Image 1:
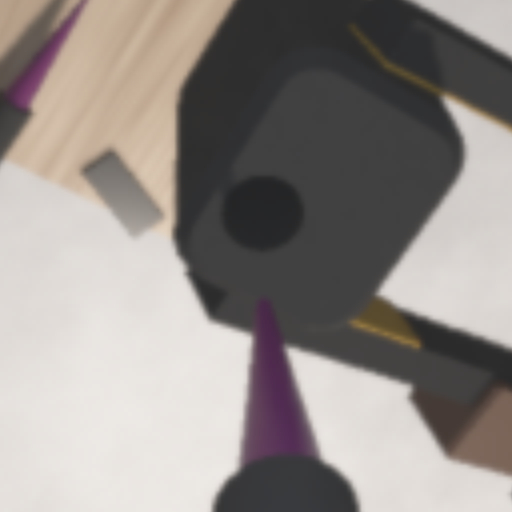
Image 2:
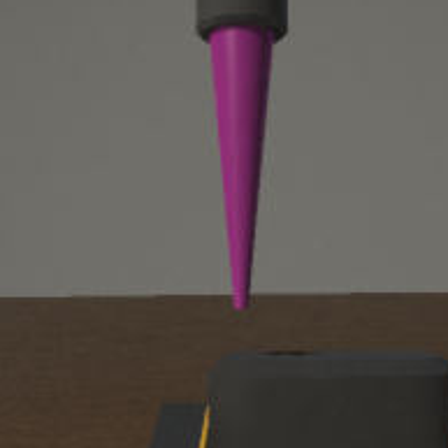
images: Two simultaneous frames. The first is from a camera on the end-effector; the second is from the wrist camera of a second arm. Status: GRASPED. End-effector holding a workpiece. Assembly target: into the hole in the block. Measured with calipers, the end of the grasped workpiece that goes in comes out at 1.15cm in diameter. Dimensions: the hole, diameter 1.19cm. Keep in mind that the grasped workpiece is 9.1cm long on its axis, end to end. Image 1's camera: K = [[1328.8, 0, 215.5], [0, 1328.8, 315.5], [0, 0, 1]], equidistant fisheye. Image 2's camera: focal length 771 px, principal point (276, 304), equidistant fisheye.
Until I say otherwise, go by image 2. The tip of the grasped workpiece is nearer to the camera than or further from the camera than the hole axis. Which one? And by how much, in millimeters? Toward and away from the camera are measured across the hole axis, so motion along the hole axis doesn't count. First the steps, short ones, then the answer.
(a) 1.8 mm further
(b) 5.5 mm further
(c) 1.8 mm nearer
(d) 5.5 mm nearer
Image 2: tip at (241, 308), hole at (295, 353)
Image 1: tip at (263, 304), hole at (262, 213)
Let g be the gap along the axis, d the offset away from image 2's camera, and s the offset to the right in image 2
s ≈ -9.1 mm
In image 2 it looks 7.5 mm out along the axis: 1.0 g + 0.05 d = 7.5
In image 1 it looks -1.3 mm across the axis (right is positive): -0.79 d + 0.62 s = -1.3
Solving: g = 7.8 mm, d = -5.5 mm
=> d

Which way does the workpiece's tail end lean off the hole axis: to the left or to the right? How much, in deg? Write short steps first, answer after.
Tip at (241, 308)
50 mm back along its center line: (241, 25)
If it were straight, that would be at (241, 25)
The difference has a component of 0.2 px to the right
At about 5.66 px/mm, that's 0.2 / 5.66 = 0.0 mm
Its tail end leans asin(0.0 / 50) = 0° that way
=> 0 degrees
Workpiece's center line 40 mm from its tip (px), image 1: (280, 468)
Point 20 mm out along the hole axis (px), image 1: (270, 276)
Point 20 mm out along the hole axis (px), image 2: (294, 239)
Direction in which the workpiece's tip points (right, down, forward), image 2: [0.01, 1.00, -0.01]
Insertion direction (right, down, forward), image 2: [0.01, 1.00, -0.02]
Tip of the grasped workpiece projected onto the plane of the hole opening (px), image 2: (241, 355)
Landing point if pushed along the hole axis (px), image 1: (261, 279)

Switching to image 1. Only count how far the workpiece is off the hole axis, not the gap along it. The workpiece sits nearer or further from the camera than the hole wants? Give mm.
Further, 10.5 mm.

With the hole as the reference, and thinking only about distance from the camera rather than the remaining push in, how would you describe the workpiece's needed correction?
Closer to the camera
